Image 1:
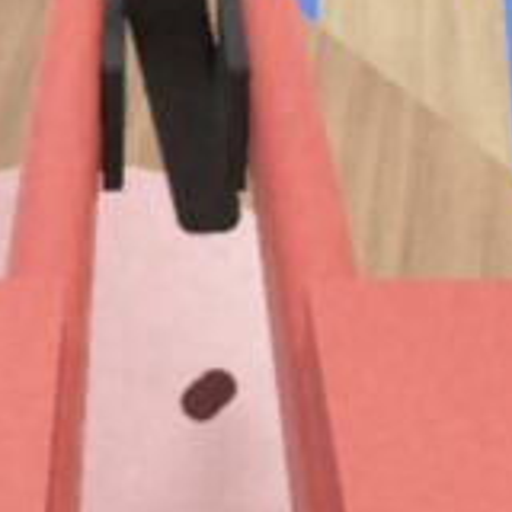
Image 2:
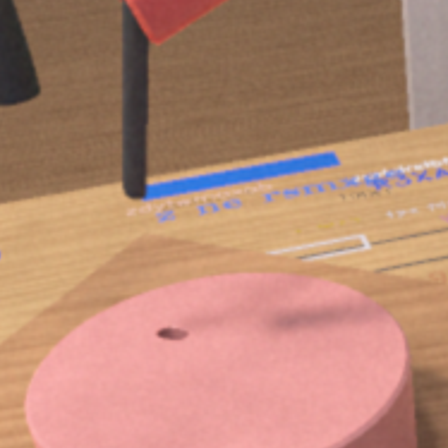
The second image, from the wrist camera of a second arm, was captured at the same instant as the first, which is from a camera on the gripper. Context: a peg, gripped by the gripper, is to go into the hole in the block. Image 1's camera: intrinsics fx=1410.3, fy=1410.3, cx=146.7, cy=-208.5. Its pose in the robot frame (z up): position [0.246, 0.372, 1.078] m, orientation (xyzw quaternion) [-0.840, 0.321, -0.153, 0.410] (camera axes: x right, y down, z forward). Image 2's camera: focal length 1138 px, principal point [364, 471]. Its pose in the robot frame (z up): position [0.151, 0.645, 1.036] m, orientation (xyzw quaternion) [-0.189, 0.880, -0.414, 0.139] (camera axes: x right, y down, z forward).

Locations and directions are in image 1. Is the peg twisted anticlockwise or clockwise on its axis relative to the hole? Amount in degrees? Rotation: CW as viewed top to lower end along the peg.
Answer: clockwise, 41.7 deg
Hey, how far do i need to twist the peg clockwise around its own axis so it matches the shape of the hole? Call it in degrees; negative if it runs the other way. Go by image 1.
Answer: -41.7
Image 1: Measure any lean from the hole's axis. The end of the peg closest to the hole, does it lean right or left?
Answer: It leans right.
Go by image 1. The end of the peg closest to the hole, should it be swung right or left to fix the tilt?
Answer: It should be swung left.
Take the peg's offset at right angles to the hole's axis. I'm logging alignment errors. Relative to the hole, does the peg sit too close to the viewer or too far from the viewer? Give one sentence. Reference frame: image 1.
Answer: It sits too far from the viewer.
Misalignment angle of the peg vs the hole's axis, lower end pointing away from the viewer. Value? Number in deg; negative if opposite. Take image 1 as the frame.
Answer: +11.8
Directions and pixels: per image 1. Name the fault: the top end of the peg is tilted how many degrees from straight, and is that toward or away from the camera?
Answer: 11.8 degrees toward the camera
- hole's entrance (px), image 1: [208, 394]
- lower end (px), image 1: [208, 216]
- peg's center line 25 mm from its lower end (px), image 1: [190, 124]
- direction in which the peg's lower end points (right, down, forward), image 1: [0.12, 0.64, 0.76]
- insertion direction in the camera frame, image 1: [0.01, 0.79, 0.62]
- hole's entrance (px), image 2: [172, 333]
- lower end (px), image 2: [134, 192]
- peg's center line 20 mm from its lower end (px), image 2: [135, 111]
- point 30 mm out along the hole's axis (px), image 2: [149, 227]
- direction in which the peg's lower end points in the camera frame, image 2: [-0.14, 0.76, 0.64]
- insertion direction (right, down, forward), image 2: [0.09, 0.78, 0.62]
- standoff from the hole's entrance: 40.1 mm
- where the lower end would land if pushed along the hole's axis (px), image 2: [167, 336]
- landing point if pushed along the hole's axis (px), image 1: [203, 382]
